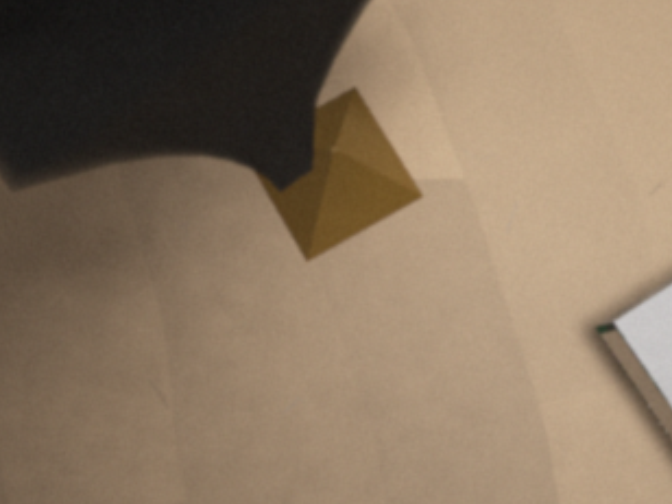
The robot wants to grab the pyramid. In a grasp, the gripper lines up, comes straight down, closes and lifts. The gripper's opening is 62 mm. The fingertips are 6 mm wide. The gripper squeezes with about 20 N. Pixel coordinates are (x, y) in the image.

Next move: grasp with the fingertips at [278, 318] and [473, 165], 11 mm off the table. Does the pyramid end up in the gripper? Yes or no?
No
